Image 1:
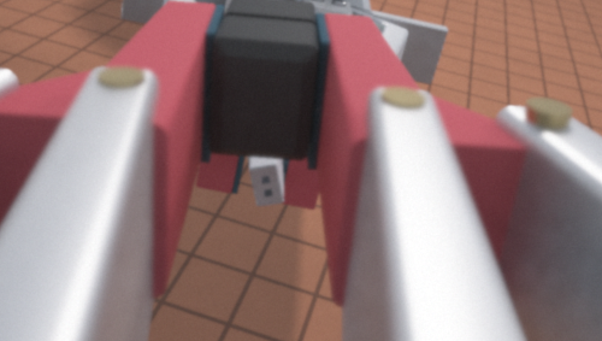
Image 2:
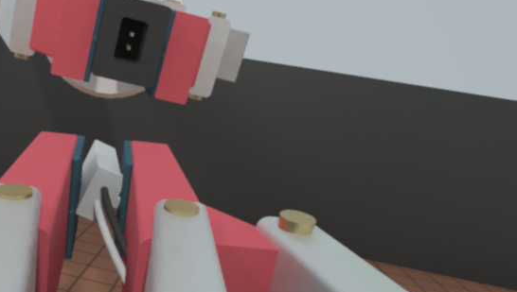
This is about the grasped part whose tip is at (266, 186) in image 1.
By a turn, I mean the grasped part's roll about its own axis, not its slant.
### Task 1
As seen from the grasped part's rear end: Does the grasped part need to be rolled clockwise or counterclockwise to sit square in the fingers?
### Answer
Counterclockwise
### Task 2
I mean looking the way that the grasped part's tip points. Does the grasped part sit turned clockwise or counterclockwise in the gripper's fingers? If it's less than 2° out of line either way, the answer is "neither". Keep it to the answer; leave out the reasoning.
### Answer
Clockwise
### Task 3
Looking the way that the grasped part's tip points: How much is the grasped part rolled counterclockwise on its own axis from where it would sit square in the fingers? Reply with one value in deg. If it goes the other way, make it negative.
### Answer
-21
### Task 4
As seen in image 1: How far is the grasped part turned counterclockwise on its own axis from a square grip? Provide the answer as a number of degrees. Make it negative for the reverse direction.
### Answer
21
